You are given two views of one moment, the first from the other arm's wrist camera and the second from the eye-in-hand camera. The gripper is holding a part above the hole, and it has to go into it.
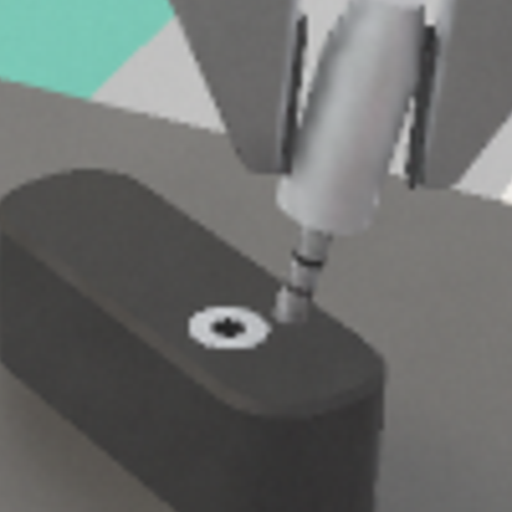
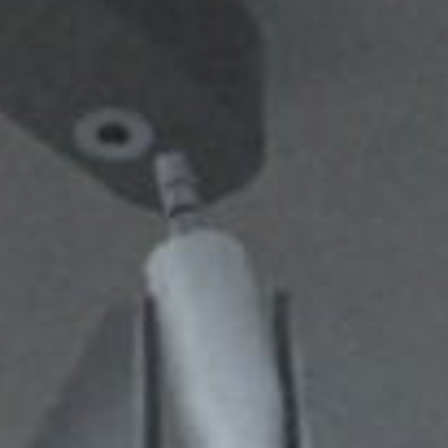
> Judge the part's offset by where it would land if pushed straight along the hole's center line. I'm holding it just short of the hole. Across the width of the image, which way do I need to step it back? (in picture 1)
To the left.

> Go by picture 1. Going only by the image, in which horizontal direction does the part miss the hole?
Rightward

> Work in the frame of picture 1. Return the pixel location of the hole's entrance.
(228, 328)

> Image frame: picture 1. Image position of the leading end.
(288, 320)

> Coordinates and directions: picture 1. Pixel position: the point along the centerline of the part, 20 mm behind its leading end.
(340, 158)

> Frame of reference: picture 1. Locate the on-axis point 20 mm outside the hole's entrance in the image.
(235, 162)

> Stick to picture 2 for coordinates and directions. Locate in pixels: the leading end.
(170, 159)

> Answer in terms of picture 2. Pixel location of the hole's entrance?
(113, 134)

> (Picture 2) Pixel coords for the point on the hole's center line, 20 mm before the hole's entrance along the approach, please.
(100, 286)

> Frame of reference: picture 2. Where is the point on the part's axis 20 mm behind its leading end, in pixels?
(206, 310)

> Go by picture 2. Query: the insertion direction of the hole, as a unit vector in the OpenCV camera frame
[0.02, -0.77, 0.64]

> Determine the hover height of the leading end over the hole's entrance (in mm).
2.2 mm

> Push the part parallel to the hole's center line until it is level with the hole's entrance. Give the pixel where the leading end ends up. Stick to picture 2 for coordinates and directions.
(171, 143)

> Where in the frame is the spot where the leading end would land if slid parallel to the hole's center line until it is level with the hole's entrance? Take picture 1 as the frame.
(287, 338)

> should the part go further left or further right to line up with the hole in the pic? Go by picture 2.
further left

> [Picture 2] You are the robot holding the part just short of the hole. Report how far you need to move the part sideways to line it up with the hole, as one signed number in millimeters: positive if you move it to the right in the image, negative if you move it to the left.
-6.4 mm
